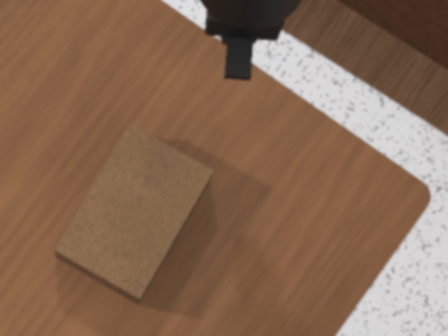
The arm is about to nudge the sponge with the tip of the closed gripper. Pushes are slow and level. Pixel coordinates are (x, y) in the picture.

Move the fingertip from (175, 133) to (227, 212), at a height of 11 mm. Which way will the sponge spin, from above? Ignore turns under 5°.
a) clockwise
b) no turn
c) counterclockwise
a

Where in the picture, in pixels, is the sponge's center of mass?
(134, 214)

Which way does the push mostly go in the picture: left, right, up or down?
down
